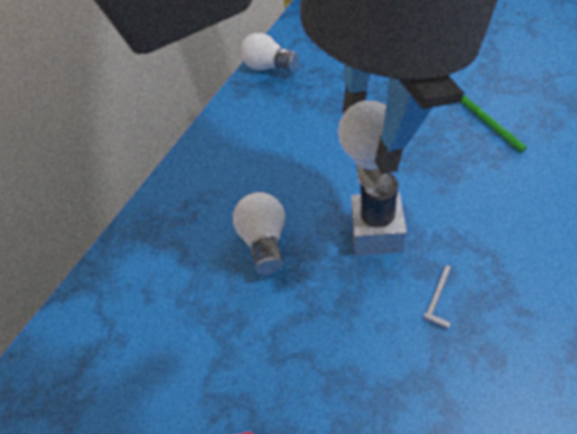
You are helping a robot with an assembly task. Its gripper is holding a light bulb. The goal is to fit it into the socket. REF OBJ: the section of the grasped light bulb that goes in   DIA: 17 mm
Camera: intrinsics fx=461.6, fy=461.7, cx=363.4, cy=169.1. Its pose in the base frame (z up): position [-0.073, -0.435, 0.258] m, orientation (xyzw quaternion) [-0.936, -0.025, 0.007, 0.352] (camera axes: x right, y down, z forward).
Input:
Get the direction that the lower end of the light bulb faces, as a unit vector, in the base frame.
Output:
[0.06, 0.00, -1.00]
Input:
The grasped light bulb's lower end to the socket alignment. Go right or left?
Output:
Right
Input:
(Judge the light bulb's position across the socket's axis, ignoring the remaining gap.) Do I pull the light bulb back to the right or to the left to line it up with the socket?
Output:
right
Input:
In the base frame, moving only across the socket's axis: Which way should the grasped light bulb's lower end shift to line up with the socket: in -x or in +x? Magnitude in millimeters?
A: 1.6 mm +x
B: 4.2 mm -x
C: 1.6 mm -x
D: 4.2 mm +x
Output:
D
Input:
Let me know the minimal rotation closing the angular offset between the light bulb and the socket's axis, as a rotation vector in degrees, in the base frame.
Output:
[0, 3, 0]
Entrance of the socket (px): x=379, y=184
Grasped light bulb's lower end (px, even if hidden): x=372, y=177
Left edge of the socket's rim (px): x=364, y=183
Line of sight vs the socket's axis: 39°
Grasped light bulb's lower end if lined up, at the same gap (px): x=379, y=182
